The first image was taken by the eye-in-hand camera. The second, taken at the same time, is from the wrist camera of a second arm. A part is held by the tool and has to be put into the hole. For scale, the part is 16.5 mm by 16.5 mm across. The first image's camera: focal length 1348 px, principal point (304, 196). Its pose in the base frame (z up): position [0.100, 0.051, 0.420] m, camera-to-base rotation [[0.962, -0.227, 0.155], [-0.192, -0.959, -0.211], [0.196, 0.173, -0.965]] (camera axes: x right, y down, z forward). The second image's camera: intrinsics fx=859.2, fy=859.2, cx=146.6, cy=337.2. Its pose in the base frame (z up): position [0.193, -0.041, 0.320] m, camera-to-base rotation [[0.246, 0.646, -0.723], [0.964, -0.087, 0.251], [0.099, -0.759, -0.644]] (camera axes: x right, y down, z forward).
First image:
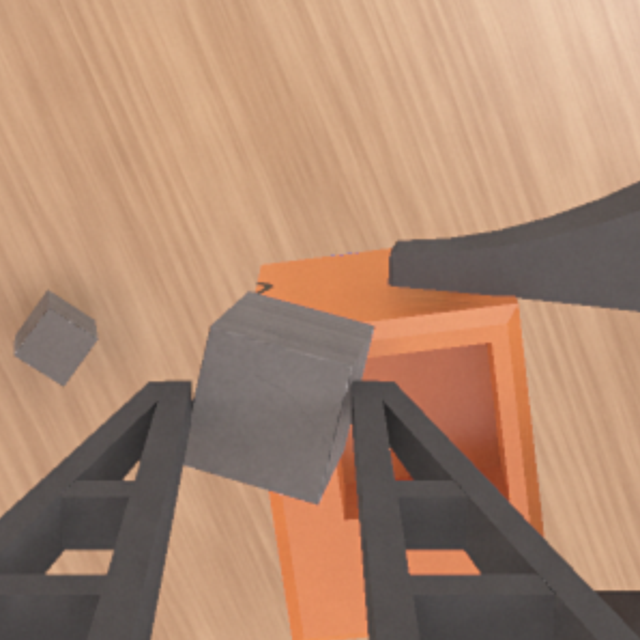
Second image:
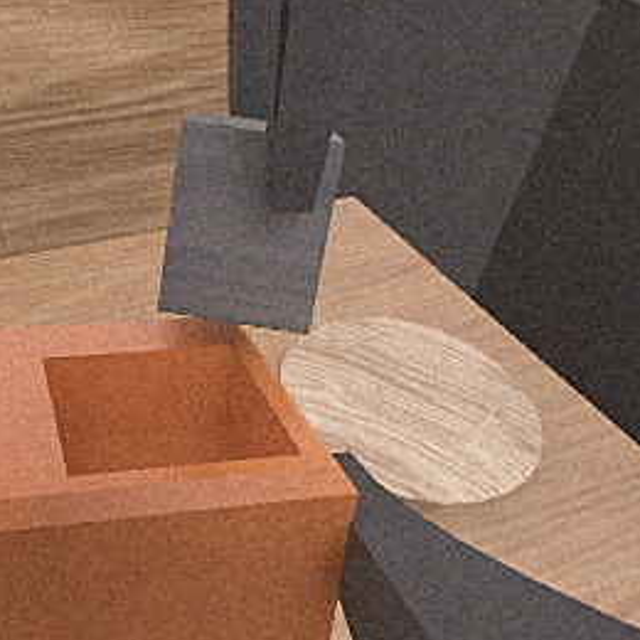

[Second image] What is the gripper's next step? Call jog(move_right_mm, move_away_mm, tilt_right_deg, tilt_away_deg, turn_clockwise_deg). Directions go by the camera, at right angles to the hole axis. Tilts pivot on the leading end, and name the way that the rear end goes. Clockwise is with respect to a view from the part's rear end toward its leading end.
jog(-7.2, -16.9, -4, -9, -21)

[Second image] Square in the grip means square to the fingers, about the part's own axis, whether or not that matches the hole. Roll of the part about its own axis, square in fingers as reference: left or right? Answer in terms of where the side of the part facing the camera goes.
Left
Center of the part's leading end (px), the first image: (296, 370)
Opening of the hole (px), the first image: (416, 432)
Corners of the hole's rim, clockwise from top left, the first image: (321, 363), (491, 342), (510, 501), (344, 520)
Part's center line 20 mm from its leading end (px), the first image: (264, 415)
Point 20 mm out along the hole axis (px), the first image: (425, 500)
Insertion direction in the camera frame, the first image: [0.03, -0.22, 0.97]
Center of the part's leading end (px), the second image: (235, 303)
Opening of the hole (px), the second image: (160, 402)
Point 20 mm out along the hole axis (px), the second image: (171, 215)
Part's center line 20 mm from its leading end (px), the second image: (263, 129)
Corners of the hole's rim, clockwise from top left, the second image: (41, 357), (232, 345), (302, 454), (67, 476)
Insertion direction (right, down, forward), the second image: [-0.04, 0.89, 0.46]
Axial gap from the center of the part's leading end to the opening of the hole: 0.004 m
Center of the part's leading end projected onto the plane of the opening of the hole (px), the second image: (232, 333)
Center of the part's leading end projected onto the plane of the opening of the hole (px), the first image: (298, 359)

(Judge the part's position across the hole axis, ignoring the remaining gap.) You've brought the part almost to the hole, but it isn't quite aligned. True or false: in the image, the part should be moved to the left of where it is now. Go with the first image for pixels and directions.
False
